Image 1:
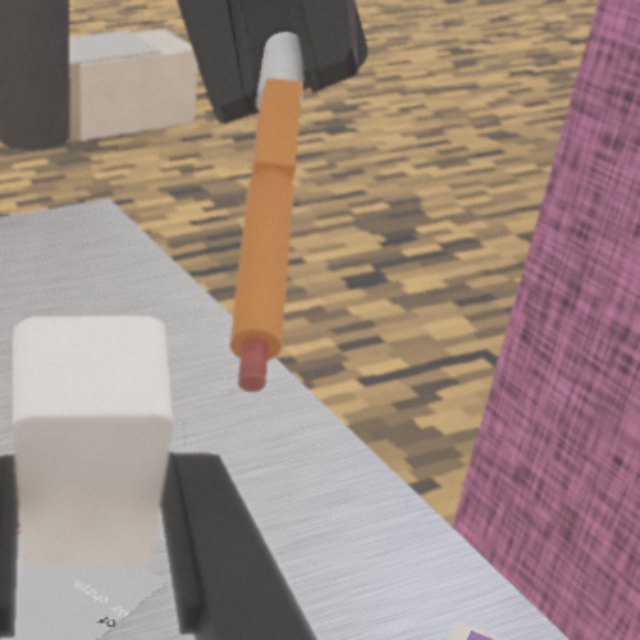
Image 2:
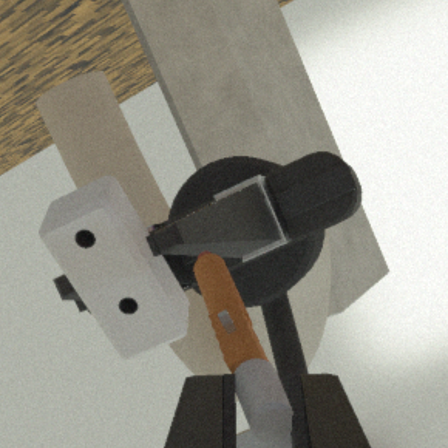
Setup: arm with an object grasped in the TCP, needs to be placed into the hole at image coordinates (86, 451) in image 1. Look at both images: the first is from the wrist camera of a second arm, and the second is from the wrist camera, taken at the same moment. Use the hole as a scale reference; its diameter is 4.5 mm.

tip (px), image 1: x=251, y=384
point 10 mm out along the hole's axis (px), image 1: x=84, y=397
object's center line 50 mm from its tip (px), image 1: x=274, y=147
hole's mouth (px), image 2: x=85, y=238
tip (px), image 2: x=205, y=258
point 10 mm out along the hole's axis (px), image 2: x=79, y=258
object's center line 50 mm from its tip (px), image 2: x=242, y=349
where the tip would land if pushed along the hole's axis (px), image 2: x=205, y=257
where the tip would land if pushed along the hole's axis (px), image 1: x=251, y=387

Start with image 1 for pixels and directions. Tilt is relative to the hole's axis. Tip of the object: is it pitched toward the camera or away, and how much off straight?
Toward, 4°

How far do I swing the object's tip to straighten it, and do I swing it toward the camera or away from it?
4°, away from the camera

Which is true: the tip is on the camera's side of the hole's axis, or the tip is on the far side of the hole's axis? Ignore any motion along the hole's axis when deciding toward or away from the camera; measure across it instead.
camera's side

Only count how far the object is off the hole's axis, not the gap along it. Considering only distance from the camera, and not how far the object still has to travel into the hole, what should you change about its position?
Move it farther from the camera

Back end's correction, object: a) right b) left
b

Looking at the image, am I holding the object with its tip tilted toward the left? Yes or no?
Yes

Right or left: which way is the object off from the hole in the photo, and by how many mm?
Right, 24.7 mm

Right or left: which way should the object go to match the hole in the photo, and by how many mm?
Left, 24.7 mm

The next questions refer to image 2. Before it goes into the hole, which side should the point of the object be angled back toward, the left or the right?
It should be angled back toward the right.

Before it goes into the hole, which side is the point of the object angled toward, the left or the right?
It's angled toward the left.
